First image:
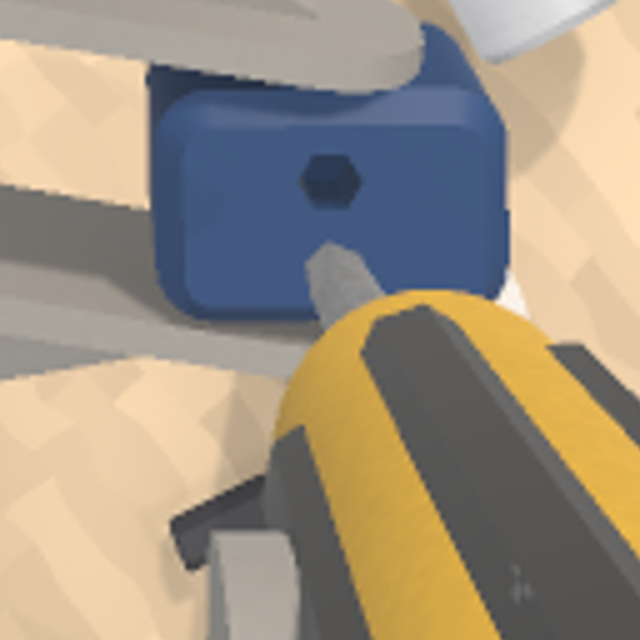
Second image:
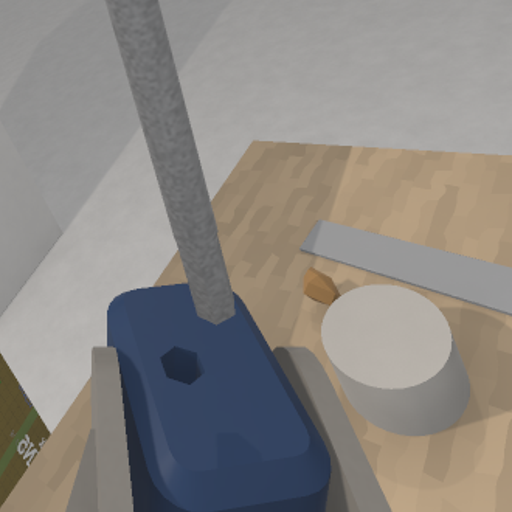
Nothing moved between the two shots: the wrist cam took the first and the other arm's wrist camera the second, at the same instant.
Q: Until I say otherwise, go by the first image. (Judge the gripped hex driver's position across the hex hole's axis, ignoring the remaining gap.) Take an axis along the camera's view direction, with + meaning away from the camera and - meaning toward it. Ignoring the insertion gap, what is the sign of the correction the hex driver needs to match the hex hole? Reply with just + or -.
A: -

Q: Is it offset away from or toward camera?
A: Away

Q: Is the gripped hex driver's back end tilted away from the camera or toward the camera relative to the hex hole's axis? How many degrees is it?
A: Toward, 16 deg

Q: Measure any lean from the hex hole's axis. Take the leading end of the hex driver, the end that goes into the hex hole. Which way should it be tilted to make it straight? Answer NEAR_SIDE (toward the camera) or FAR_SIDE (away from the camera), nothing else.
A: NEAR_SIDE

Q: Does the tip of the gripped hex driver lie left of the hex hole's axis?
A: Yes

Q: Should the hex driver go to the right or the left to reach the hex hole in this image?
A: The right

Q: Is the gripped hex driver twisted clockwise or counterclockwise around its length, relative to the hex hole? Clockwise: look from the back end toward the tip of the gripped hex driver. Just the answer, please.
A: Clockwise
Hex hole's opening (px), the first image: (330, 182)
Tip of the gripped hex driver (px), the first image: (334, 274)
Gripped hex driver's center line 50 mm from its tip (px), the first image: (453, 495)
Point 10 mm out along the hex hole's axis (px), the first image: (351, 246)
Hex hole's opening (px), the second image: (182, 364)
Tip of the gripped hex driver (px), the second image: (216, 308)
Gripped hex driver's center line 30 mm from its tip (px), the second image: (145, 49)
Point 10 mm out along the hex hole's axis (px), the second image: (185, 285)
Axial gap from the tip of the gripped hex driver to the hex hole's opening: 7.6 mm
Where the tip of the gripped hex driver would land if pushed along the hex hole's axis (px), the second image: (212, 368)
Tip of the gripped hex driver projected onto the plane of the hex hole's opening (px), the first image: (319, 223)
